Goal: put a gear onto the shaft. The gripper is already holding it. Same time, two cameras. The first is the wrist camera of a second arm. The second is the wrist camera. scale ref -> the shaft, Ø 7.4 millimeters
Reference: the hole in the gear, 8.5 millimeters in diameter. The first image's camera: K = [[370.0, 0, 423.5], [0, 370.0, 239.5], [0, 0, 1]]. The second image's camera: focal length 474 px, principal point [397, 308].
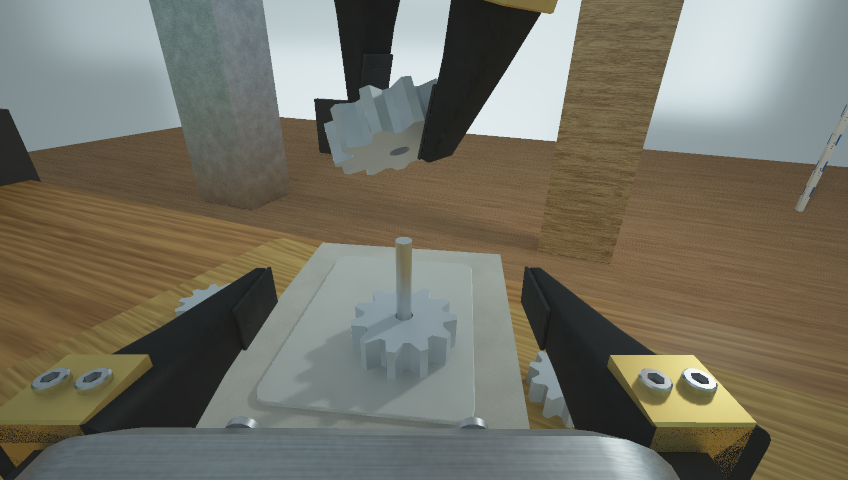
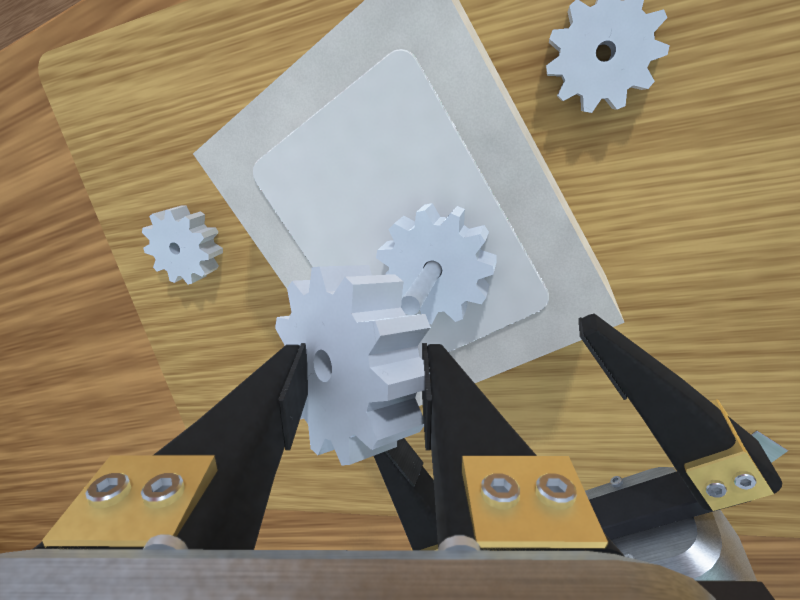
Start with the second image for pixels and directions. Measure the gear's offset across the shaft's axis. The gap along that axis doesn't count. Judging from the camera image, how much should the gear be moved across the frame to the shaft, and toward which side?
1.9 mm toward the right
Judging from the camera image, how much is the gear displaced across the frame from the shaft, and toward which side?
1.9 mm toward the left
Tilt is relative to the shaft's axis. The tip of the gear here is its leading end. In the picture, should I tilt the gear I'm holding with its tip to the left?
Yes
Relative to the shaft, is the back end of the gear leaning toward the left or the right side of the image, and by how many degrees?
Toward the left side, 33 degrees
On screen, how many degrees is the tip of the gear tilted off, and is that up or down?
11°, down
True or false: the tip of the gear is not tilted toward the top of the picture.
True
